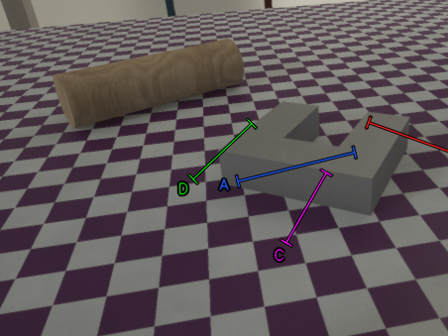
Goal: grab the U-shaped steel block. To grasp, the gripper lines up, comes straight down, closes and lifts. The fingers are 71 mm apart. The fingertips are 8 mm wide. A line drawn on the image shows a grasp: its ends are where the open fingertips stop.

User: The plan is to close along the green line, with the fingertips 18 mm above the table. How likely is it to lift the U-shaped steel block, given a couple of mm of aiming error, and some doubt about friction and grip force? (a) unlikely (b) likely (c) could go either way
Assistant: a
